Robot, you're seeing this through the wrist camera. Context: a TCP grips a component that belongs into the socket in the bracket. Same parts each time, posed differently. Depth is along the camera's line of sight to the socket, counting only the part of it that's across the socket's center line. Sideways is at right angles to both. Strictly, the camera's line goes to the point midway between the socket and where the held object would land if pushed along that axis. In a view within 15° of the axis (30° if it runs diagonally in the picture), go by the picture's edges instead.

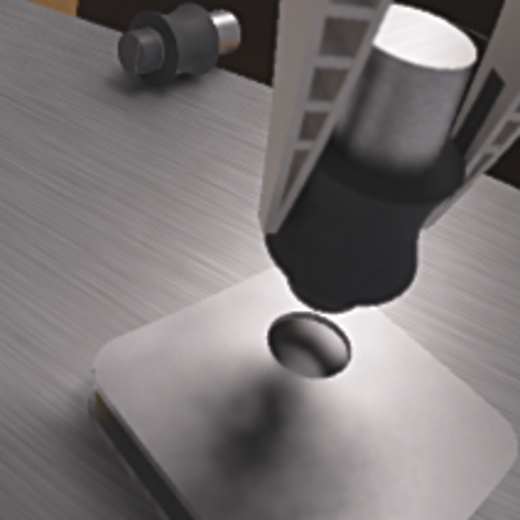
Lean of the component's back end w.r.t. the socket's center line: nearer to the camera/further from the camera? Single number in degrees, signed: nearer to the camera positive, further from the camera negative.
6.2

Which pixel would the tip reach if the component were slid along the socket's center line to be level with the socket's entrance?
(302, 336)

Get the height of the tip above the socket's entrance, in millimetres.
18.4

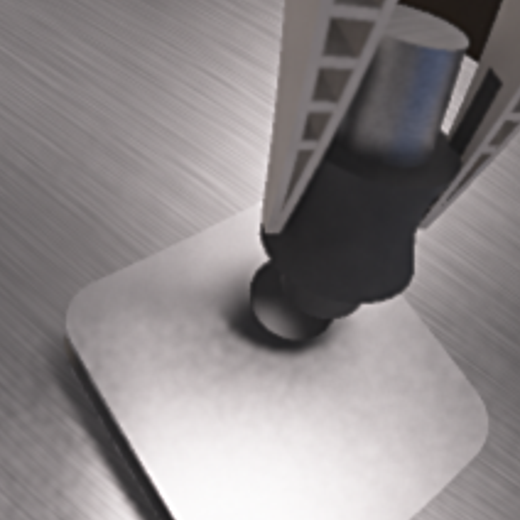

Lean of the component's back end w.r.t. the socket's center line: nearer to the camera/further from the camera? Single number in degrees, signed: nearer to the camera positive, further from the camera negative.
-13.6

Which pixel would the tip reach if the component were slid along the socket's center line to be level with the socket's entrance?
(309, 303)

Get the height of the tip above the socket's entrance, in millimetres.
7.4

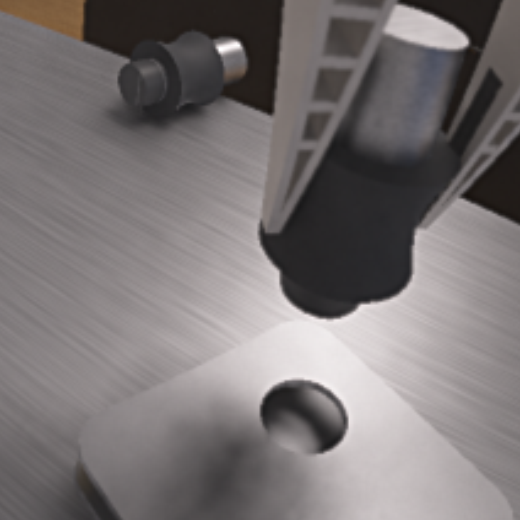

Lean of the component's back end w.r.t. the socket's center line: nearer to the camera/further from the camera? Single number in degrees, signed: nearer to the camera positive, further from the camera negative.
-0.8

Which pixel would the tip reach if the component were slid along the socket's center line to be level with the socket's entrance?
(287, 365)

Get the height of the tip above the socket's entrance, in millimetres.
26.5

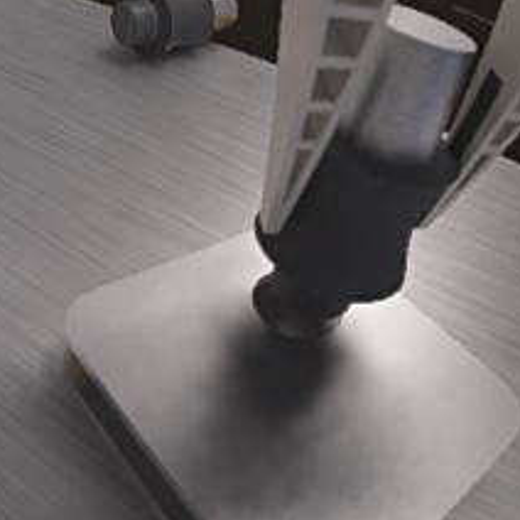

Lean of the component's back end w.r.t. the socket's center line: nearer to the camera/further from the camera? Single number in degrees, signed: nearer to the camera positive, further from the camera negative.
-3.3

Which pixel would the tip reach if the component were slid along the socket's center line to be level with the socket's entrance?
(303, 307)

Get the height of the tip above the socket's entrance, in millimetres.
5.4

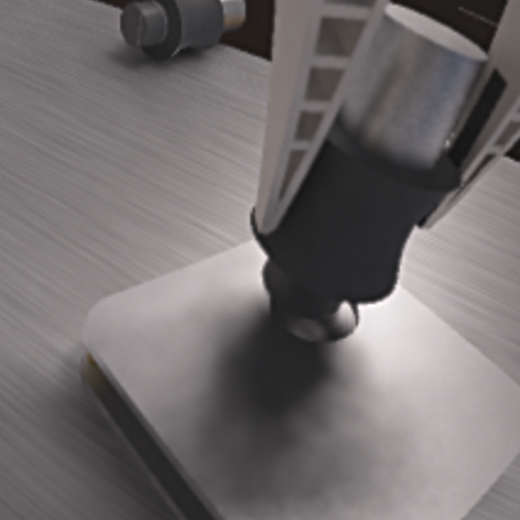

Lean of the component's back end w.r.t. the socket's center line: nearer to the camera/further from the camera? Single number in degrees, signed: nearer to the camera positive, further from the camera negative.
-5.9

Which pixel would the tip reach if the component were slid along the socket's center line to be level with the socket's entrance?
(292, 307)

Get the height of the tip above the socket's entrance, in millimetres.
6.0

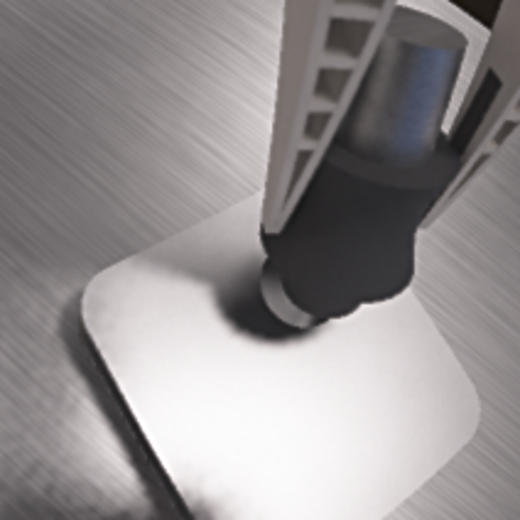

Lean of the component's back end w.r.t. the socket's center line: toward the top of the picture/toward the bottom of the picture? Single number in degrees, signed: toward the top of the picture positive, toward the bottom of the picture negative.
25.8

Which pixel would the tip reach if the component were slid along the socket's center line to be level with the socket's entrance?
(306, 302)

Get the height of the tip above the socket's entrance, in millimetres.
9.3

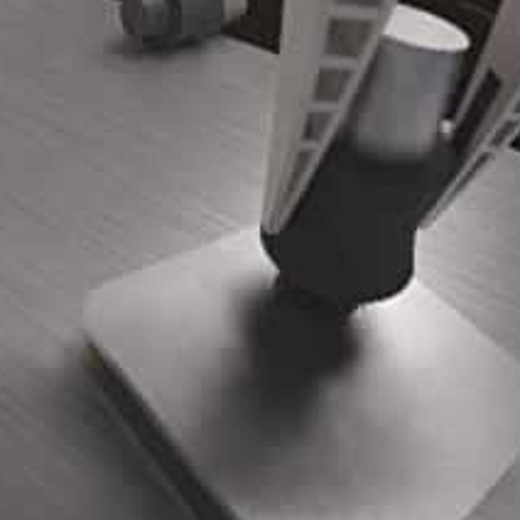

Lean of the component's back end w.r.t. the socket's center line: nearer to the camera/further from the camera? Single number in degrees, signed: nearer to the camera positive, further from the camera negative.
0.0

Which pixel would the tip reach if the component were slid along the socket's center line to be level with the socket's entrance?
(320, 291)

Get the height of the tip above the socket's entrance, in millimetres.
0.8

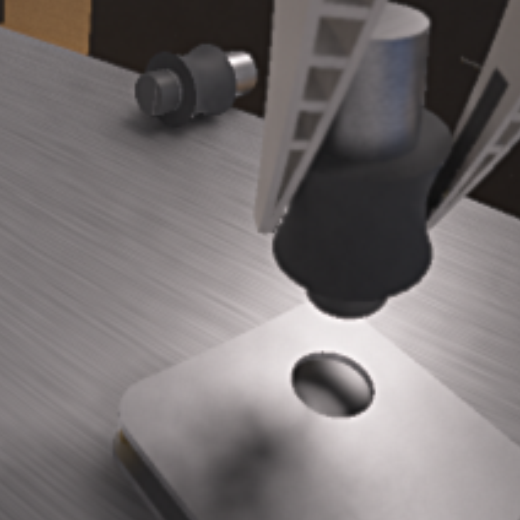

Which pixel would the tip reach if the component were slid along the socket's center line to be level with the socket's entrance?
(315, 367)

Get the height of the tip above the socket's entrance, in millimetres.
25.2
